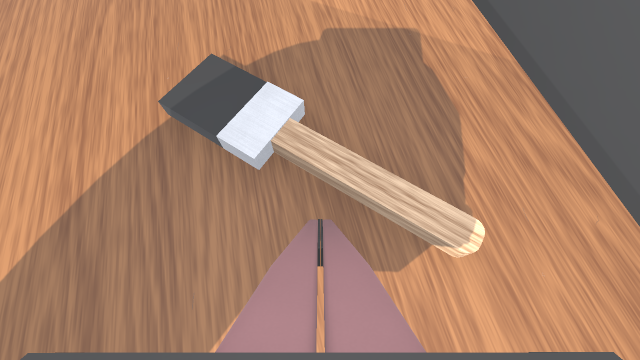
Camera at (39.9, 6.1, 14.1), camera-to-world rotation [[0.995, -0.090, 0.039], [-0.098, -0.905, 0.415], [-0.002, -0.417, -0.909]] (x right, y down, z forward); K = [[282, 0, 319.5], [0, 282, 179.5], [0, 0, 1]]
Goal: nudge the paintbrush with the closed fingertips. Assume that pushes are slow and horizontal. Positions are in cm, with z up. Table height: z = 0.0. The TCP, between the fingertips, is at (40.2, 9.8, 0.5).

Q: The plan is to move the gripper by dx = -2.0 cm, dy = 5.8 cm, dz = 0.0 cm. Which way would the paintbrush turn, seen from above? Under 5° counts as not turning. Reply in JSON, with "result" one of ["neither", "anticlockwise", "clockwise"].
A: {"result": "neither"}
